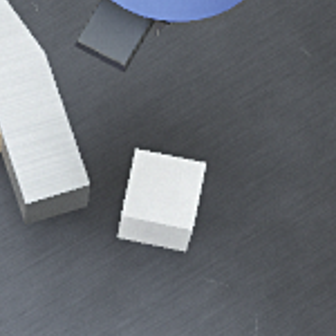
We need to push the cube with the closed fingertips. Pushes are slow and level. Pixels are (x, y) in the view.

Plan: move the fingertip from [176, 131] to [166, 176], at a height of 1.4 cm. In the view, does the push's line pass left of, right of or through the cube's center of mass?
Through it

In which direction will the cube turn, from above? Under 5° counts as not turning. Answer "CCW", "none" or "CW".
none
